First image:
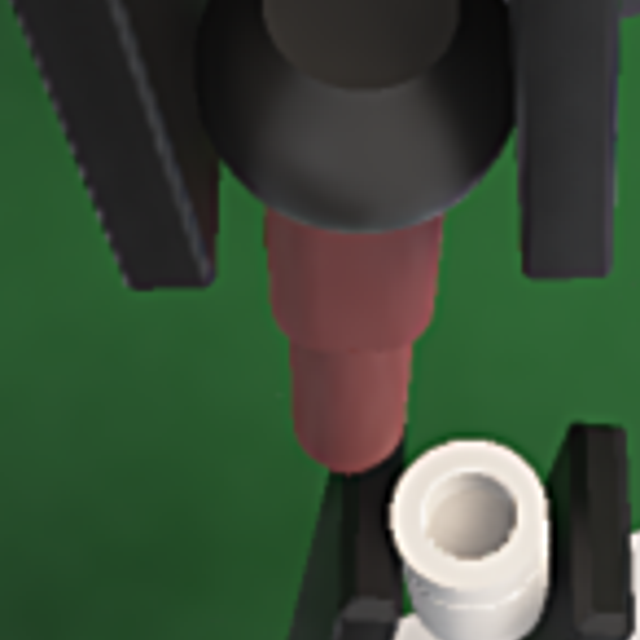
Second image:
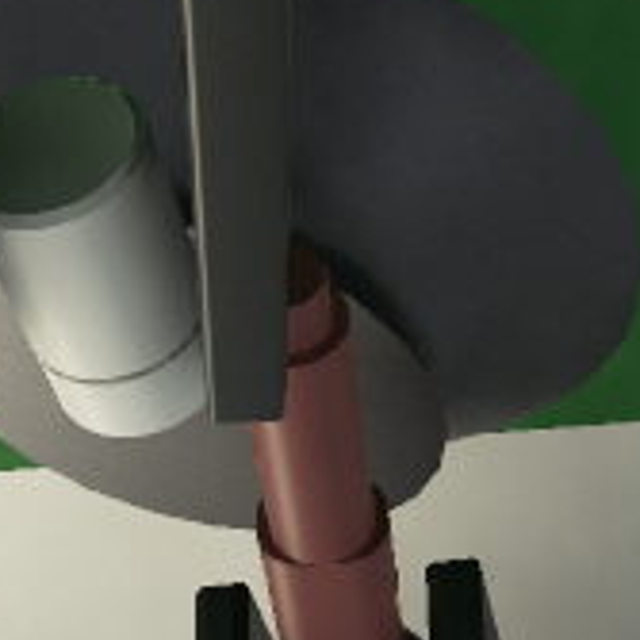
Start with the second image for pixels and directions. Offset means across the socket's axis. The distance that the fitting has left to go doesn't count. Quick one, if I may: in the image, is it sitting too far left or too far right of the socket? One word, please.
right
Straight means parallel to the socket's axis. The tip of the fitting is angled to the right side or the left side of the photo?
It is angled to the right side.
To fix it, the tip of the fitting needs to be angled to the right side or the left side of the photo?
It needs to be angled to the left side.
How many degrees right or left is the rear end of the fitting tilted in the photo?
6° left.
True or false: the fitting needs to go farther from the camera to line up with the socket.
False
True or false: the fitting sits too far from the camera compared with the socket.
True
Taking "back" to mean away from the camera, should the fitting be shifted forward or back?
forward
